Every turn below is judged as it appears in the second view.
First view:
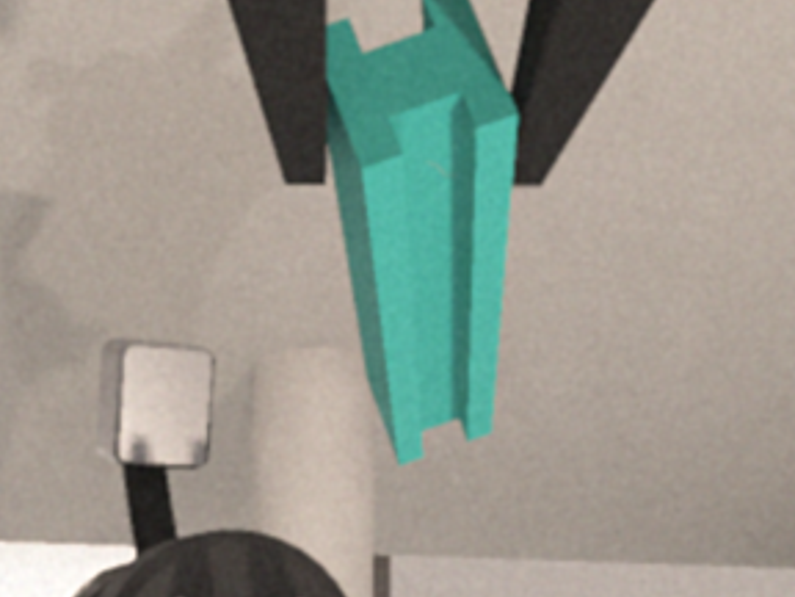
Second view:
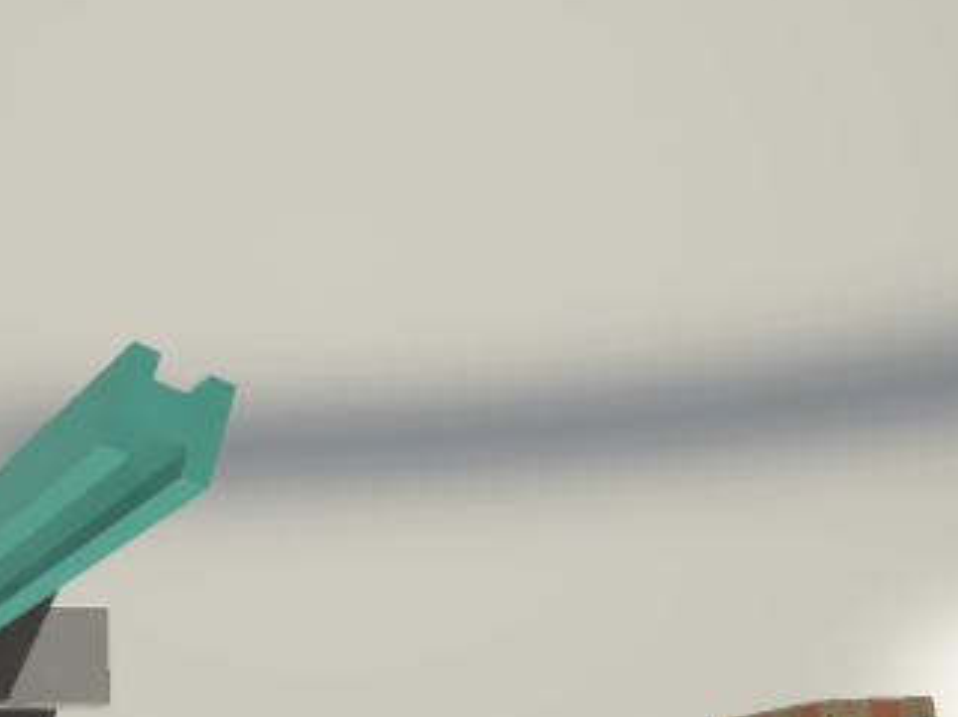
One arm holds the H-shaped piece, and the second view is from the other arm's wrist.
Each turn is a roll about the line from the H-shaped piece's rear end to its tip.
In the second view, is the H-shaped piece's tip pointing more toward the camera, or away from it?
Toward

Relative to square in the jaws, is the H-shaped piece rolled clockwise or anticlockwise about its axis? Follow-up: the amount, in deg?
19° clockwise
